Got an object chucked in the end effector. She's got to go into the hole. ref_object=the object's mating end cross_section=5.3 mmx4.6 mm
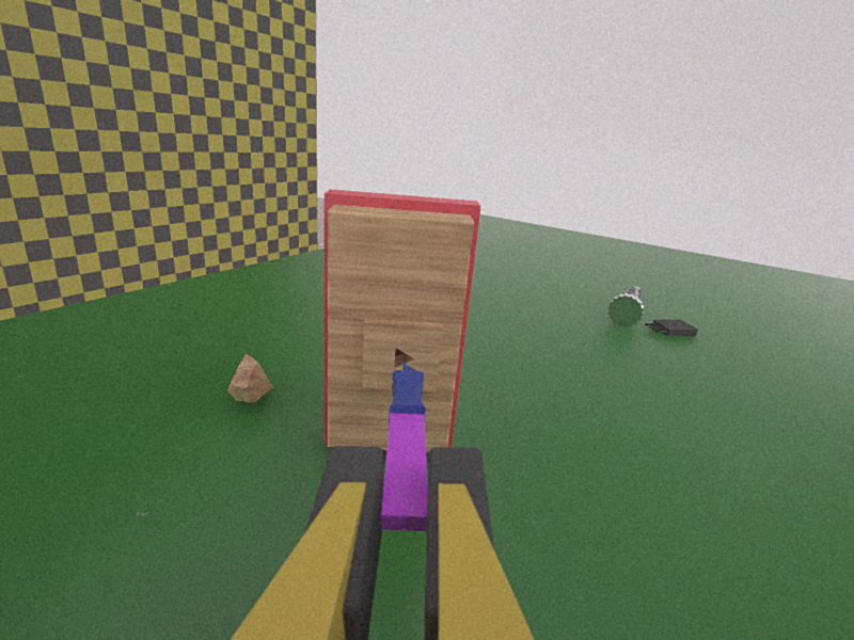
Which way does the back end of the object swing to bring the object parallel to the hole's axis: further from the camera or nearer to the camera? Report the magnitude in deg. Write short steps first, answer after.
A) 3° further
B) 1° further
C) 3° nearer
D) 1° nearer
If it were straight, the object would be seen about 29° from end-on
It's seen about 26° from end-on
Its back end leans 29 - 26 = 3° nearer to the camera, so its tip points further from the camera
So: A

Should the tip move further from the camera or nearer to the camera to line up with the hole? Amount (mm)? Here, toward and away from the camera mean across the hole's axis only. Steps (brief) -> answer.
Tip at [407, 371], hole at [401, 358]
Gap along the axis ≈ 4.9 mm
Pushed straight in, it lands at [408, 362]
Its miss has a component of 4.1 px further from the camera
Scale that way ≈ 3.2 px/mm
Offset = 4.1 / 3.2 = 1.3 mm
So: Nearer, 1.3 mm

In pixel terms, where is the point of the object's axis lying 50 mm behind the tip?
[405, 499]

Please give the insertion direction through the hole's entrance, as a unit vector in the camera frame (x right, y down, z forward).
[-0.02, -0.38, 0.92]

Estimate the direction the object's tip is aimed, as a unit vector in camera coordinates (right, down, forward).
[-0.03, -0.33, 0.94]

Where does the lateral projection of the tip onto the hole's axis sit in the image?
[401, 366]
